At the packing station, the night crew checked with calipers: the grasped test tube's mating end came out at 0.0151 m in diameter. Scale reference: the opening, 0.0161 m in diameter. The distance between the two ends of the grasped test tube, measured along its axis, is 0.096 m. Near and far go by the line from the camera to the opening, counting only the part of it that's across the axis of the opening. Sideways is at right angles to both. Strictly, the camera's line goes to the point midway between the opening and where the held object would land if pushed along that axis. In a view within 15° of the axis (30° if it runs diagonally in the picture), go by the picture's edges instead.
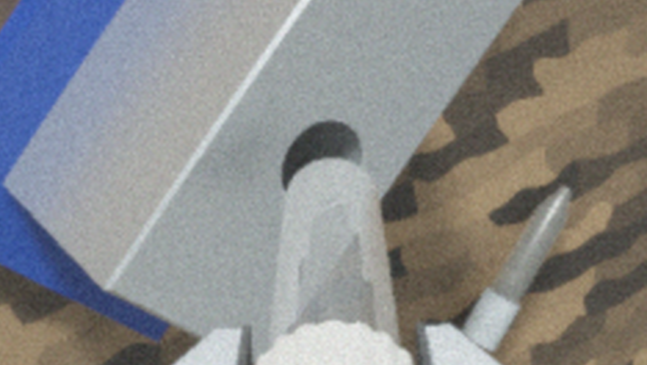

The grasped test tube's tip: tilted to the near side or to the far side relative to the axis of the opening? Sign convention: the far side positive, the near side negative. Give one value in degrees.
+32
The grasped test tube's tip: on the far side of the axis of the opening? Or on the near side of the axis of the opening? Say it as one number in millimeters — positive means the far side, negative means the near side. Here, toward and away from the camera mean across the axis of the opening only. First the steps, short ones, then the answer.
Tip at (332, 203), opening at (323, 166)
Gap along the axis ≈ 12.5 mm
Pushed straight in, it lands at (292, 174)
Its miss has a component of 21.1 px to the near side
Scale that way ≈ 4.59 px/mm
Offset = 21.1 / 4.59 = 4.6 mm
Final answer: -4.6
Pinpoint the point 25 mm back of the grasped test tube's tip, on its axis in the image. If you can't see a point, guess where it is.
(332, 247)
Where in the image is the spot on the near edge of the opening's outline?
(293, 144)
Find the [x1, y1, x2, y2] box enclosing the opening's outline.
[282, 121, 363, 209]
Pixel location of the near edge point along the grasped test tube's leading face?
(301, 175)
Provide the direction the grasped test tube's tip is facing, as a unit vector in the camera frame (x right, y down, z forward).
[-0.02, -0.39, 0.92]
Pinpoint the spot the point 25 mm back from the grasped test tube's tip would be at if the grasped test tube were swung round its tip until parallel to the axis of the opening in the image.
(423, 268)
